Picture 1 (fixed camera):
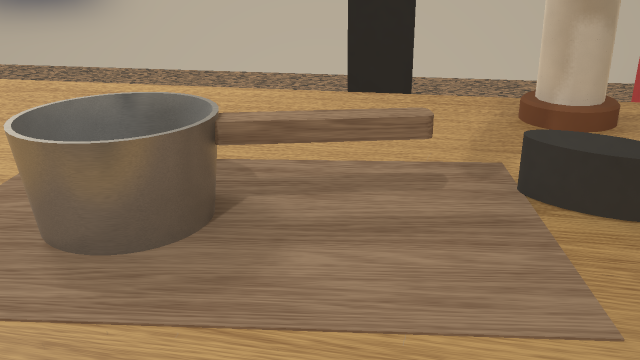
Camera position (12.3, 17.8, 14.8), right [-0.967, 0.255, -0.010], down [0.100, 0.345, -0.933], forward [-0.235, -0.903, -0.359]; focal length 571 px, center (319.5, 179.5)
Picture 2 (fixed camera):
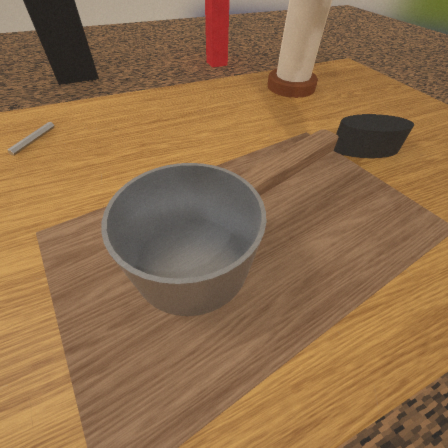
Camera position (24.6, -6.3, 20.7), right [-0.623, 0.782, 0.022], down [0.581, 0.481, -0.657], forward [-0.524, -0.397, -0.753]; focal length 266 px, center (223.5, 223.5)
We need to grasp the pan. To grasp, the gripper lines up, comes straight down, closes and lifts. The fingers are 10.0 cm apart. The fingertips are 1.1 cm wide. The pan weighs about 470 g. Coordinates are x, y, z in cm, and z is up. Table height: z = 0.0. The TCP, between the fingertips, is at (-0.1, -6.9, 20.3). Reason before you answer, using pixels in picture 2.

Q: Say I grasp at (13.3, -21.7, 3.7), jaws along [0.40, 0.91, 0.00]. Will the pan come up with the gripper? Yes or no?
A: Open fingertips: (149, 164) and (186, 230)
Their height above the table: 3.7 cm
Way in: clear.
The fingers overlap it by 2.8 cm from their tips.
Width at the pads: 0.7 cm
Once gripped, the pads press on it about 5° from head-on.
Weight: about 470 g
Center of mass: (198, 237), 5.4 cm horizontally from the middle of where it's gripped
The pads can hold that.
Answer: Yes
